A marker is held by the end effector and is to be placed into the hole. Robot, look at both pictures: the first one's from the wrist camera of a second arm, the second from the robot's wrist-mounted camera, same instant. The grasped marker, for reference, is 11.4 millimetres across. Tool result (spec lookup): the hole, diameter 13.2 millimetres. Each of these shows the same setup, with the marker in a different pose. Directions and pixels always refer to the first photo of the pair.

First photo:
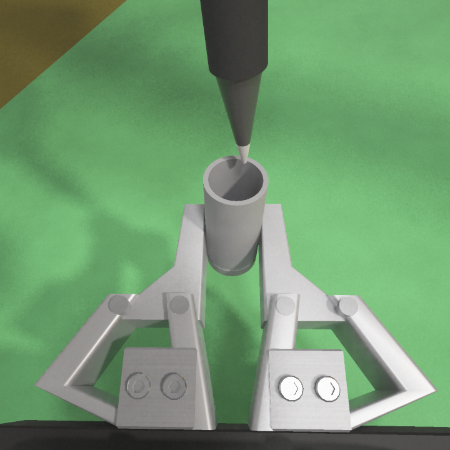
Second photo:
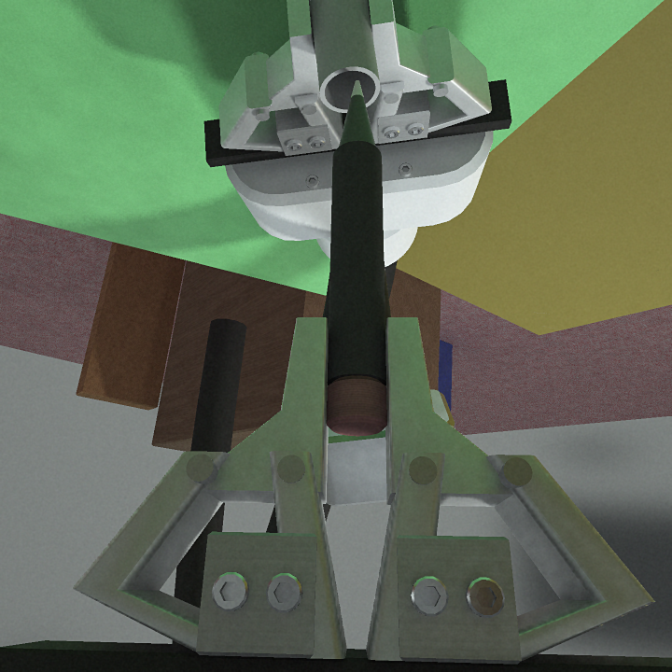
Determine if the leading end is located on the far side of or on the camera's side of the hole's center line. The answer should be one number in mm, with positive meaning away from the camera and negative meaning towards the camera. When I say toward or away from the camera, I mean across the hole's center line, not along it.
4.3
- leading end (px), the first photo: (244, 162)
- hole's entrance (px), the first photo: (235, 179)
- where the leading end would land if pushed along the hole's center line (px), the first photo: (244, 166)
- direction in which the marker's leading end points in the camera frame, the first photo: [0.10, 0.62, 0.78]

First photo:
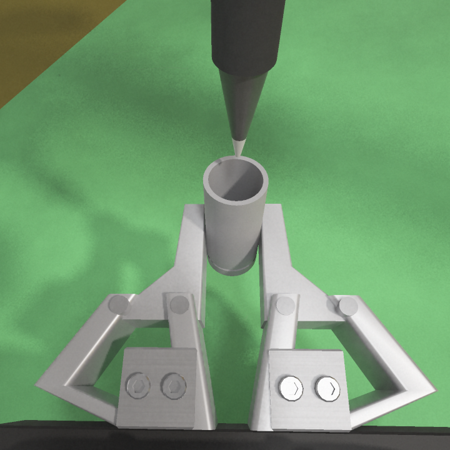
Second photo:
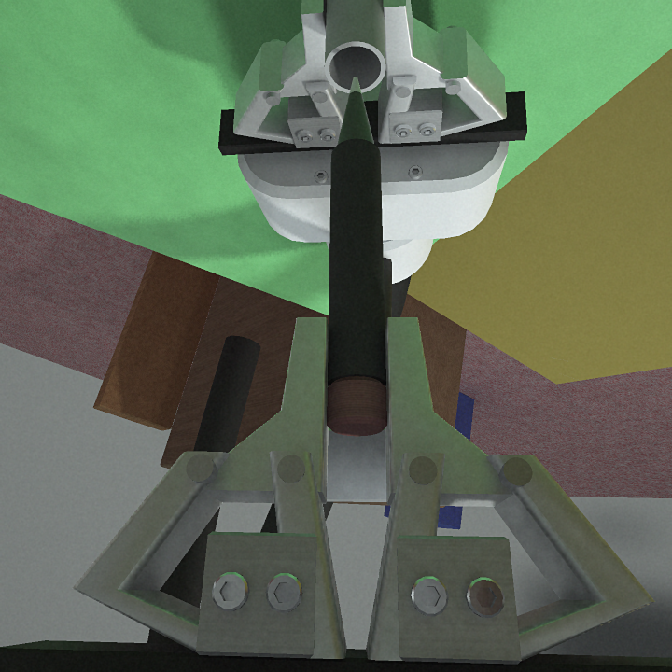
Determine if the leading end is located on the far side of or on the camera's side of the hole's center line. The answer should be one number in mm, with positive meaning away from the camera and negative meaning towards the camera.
2.1
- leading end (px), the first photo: (237, 155)
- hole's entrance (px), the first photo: (235, 179)
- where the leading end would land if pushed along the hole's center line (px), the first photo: (236, 172)
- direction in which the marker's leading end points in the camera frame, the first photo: [-0.01, 0.54, 0.84]
